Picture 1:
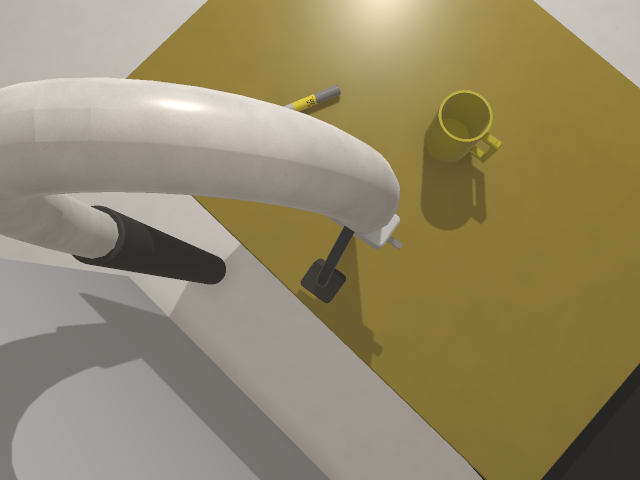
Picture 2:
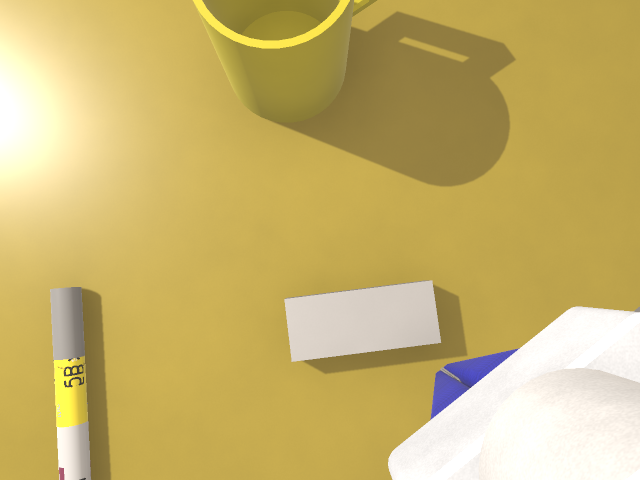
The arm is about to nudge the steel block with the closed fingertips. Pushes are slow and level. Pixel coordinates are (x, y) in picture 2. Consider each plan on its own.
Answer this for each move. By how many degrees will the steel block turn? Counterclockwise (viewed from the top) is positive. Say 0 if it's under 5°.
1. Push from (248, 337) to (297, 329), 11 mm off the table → 0
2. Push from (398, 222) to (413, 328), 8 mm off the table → -36
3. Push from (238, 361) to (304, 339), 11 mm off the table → 0
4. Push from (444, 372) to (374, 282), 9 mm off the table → 51
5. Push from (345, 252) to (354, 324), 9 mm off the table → 28
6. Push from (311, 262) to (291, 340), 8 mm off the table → 30
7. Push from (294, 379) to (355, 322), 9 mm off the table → -21
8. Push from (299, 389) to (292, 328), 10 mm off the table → -23
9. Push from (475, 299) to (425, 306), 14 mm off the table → 0
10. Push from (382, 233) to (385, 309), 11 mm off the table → -21
